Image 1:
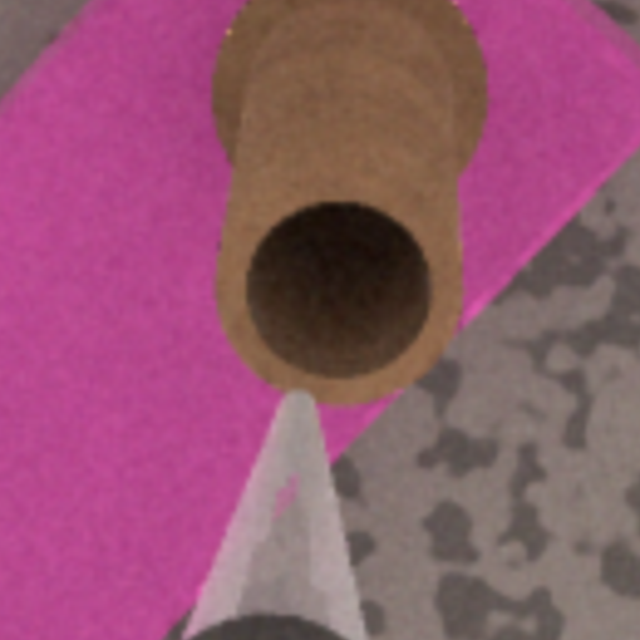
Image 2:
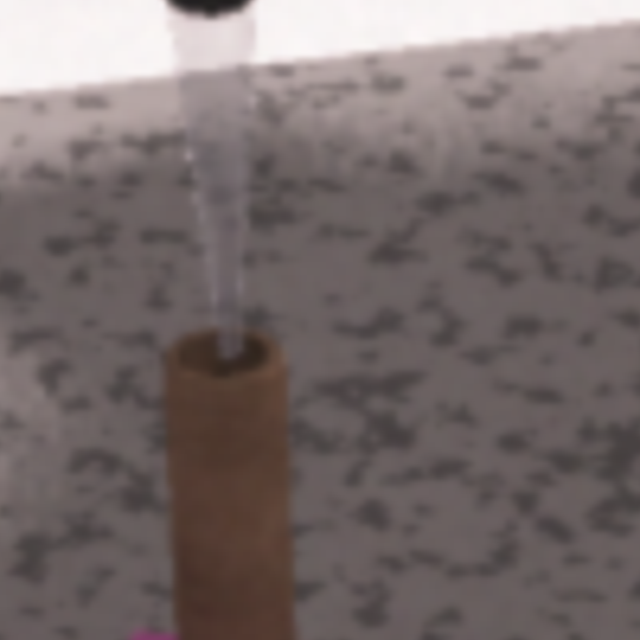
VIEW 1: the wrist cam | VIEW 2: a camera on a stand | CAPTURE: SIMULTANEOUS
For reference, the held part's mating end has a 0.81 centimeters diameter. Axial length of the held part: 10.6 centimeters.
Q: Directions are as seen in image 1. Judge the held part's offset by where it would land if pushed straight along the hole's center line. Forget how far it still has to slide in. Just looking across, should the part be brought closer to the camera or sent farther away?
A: closer
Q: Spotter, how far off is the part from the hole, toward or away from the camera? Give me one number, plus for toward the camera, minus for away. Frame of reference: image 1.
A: -4.8 mm
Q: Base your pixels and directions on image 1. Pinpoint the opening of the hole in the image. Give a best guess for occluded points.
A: (338, 290)
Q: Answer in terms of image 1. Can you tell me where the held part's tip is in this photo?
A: (298, 407)
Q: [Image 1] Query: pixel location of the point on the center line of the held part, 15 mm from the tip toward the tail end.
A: (287, 522)
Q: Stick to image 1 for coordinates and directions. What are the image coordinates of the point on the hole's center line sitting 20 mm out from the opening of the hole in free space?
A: (330, 438)
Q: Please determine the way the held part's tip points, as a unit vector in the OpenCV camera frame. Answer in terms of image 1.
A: [0.07, -0.30, 0.95]
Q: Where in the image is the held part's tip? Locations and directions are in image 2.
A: (229, 354)
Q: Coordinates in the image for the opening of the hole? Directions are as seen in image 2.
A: (223, 354)
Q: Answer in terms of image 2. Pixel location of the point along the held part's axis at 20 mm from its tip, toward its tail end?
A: (219, 156)
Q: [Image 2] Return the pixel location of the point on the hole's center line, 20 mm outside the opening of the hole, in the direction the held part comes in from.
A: (215, 159)
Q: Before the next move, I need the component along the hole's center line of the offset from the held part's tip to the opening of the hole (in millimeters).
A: 2.6 mm
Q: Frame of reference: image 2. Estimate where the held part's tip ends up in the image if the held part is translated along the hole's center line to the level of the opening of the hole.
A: (230, 380)
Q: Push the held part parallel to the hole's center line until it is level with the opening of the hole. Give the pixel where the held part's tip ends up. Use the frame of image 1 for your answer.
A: (299, 388)
